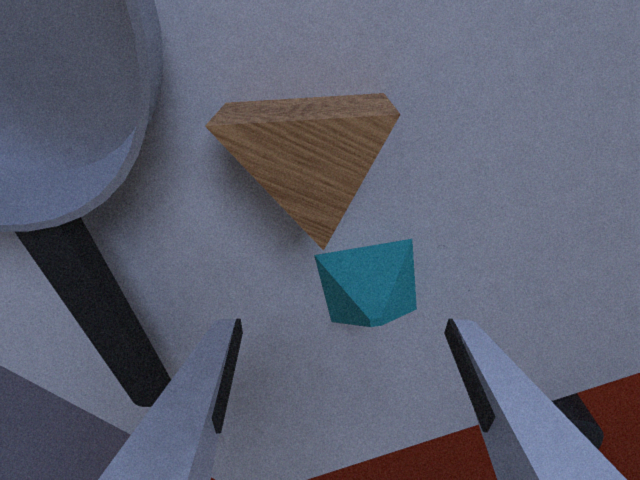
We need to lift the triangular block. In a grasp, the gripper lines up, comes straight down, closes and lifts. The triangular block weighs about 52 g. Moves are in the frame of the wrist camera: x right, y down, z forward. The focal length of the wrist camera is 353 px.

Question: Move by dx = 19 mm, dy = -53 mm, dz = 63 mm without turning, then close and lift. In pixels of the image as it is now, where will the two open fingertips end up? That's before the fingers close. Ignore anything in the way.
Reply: (309, 185) and (439, 186)

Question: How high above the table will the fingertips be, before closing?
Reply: 15 mm

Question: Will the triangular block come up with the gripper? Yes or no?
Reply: No

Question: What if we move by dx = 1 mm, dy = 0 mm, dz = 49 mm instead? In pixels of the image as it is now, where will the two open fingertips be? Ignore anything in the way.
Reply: (267, 299) and (409, 299)

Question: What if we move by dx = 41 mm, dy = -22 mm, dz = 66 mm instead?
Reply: (354, 249) and (481, 249)

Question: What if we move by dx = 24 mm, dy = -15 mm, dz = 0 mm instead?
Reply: (319, 276) and (522, 277)

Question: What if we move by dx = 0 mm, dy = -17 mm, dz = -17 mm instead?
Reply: (228, 278) and (467, 278)

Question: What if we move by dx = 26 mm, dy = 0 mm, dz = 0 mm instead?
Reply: (326, 325) and (529, 325)

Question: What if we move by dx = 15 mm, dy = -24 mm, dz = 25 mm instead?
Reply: (295, 247) and (461, 248)

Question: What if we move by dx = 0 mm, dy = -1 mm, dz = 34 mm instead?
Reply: (260, 302) and (416, 302)

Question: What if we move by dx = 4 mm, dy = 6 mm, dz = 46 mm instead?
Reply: (275, 313) and (418, 313)
